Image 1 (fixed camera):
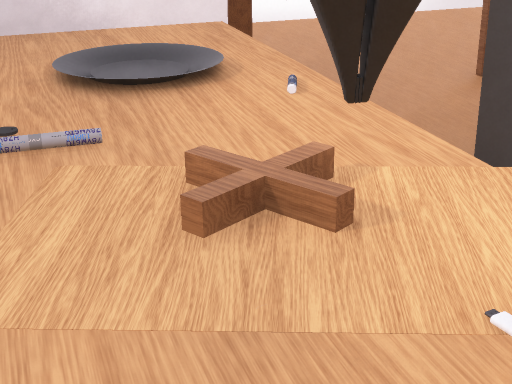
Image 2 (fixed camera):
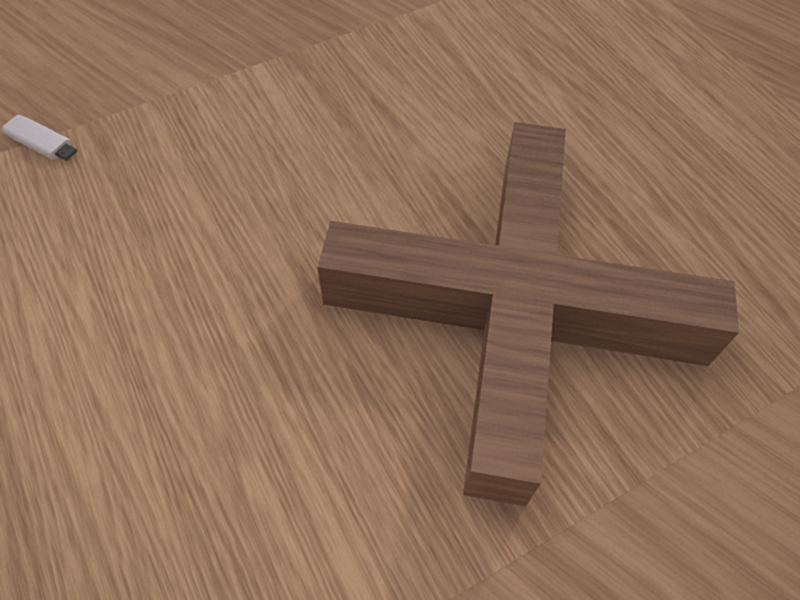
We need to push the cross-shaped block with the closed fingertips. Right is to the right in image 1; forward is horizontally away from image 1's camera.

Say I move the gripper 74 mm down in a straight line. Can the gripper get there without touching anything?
Yes
